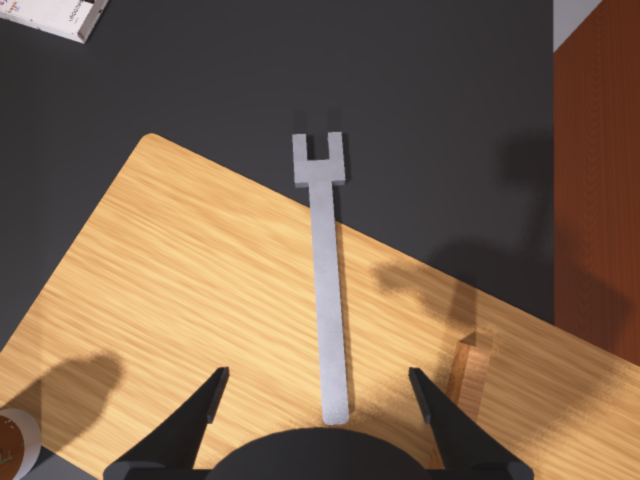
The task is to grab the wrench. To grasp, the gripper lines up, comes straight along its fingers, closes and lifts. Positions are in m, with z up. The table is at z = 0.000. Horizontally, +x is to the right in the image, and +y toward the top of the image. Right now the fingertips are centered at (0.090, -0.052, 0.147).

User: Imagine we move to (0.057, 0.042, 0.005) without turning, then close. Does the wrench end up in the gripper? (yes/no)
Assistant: no
